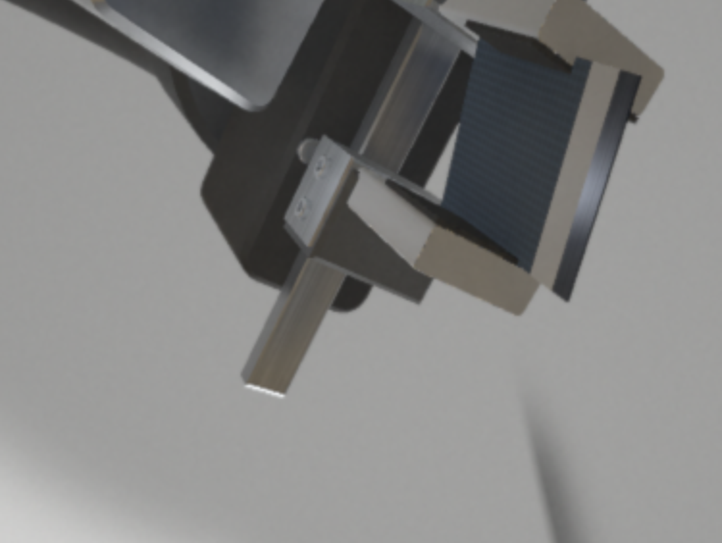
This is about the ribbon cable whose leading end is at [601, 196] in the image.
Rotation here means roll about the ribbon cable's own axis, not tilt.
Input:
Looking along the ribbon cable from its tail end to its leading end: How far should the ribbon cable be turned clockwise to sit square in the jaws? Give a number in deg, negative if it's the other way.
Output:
-18
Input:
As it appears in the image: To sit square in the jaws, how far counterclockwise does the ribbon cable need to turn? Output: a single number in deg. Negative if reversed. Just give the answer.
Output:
-18
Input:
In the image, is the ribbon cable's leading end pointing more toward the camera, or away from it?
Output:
Toward
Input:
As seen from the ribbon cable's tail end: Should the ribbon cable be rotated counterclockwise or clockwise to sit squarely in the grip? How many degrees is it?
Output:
Counterclockwise, 18°
